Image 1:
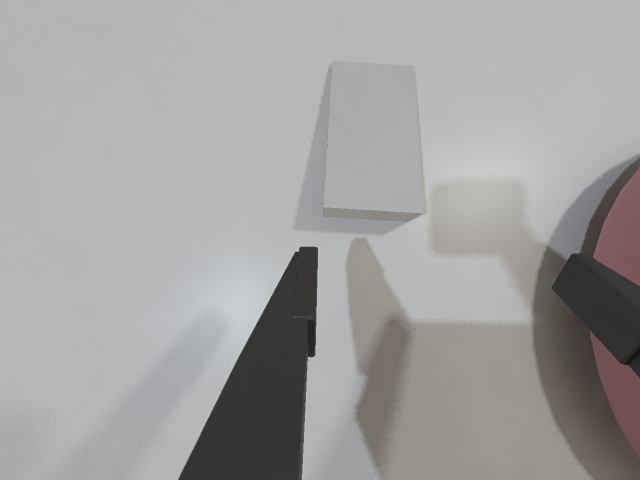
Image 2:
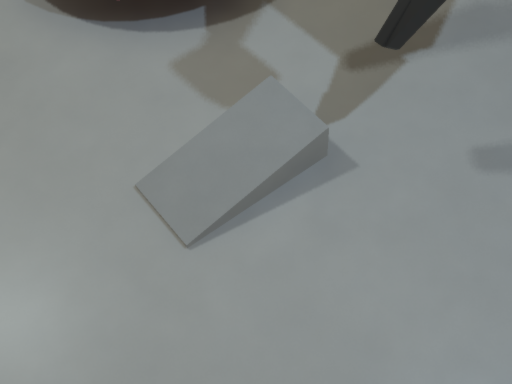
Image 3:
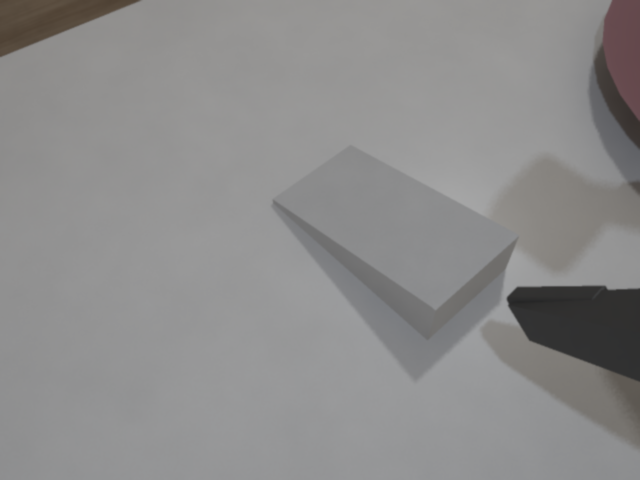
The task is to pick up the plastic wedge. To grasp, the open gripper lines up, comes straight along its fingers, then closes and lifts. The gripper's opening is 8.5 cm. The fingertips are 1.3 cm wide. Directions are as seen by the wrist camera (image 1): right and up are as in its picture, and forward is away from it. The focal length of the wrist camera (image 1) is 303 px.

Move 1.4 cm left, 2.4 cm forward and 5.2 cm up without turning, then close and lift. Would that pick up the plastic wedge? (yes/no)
no

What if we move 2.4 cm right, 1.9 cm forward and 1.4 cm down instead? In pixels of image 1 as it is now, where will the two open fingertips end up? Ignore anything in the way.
(377, 295) and (583, 300)

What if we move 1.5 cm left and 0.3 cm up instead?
(273, 255) and (516, 262)

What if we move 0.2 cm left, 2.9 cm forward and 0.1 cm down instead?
(313, 261) and (503, 266)
